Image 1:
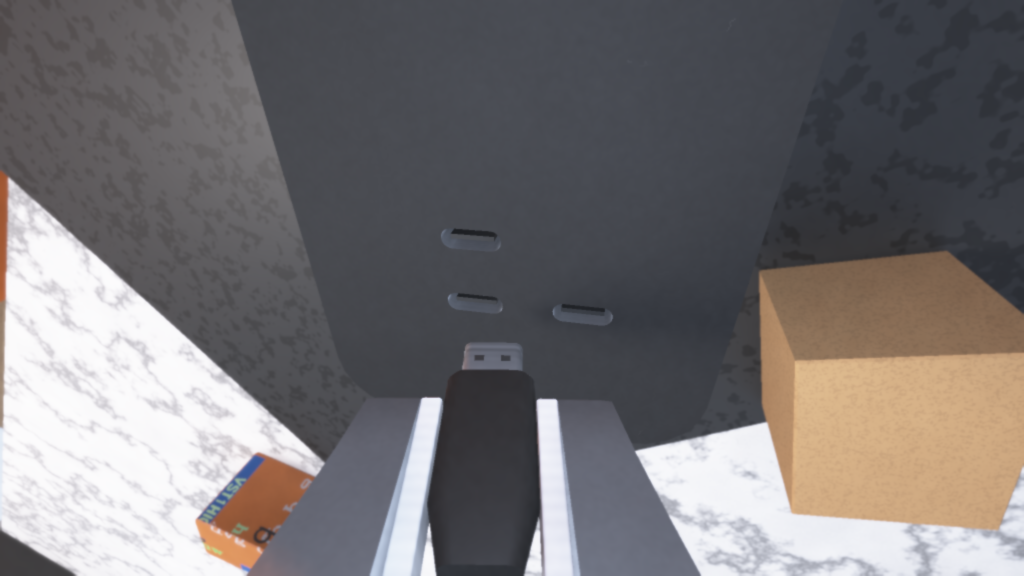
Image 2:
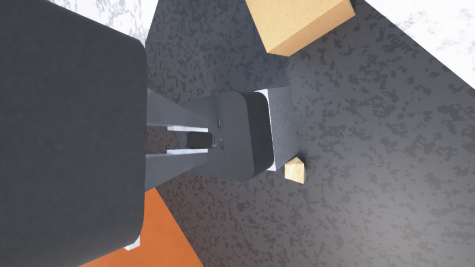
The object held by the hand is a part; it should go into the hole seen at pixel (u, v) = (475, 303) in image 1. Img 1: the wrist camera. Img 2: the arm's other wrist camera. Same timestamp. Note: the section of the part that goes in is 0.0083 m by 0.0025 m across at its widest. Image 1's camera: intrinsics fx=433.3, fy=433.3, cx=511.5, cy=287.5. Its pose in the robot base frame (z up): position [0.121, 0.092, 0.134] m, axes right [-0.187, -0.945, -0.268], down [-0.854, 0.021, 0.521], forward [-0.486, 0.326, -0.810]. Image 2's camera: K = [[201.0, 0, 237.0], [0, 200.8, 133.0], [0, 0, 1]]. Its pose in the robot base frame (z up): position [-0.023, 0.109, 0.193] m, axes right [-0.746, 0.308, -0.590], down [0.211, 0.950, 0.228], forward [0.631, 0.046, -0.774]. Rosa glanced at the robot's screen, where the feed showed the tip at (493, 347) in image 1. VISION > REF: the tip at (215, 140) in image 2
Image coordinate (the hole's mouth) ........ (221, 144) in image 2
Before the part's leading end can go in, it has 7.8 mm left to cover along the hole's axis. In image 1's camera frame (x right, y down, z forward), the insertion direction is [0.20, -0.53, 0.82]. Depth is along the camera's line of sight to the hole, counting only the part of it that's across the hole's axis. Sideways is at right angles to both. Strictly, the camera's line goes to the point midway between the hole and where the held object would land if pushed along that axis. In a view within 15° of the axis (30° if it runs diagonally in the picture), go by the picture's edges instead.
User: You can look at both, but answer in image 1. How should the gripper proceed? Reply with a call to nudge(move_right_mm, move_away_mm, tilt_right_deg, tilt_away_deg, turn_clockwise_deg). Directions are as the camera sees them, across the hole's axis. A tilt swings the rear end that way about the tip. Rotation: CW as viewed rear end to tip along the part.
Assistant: nudge(-5.3, -0.1, -11, 1, -1)
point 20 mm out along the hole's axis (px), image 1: (430, 395)
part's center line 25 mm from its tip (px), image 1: (482, 524)
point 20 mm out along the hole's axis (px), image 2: (202, 150)
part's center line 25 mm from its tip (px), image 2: (190, 140)
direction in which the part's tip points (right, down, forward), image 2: [0.57, 0.03, 0.82]
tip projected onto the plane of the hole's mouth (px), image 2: (222, 138)
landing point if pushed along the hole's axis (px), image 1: (505, 316)
